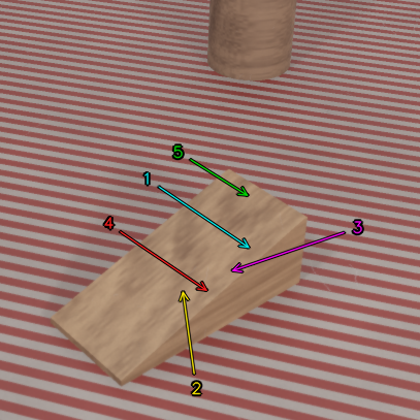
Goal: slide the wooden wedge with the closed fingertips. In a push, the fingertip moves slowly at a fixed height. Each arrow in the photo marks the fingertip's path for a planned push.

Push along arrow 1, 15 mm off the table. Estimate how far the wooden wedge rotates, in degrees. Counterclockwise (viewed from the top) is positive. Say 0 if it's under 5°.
-36

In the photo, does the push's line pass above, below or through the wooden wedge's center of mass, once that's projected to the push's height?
Above it

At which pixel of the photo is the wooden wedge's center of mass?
(203, 267)

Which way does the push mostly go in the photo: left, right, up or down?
right
